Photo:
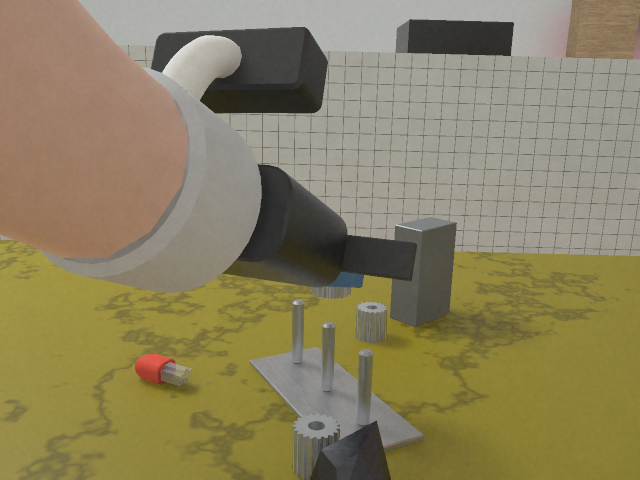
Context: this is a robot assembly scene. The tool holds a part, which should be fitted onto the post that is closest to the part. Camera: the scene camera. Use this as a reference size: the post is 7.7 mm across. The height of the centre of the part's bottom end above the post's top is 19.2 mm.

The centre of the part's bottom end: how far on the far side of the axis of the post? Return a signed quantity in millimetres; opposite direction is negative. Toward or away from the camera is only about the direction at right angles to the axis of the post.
-0.6
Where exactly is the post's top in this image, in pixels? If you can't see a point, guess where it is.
(328, 323)
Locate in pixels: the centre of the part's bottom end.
(331, 292)
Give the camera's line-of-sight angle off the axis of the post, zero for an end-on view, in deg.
68
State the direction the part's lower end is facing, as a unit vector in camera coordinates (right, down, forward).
[-0.03, 0.96, 0.27]
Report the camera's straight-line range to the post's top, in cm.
36.9 cm
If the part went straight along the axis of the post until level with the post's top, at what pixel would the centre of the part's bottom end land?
(330, 323)
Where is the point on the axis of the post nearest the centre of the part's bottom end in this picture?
(329, 291)
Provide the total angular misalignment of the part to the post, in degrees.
0
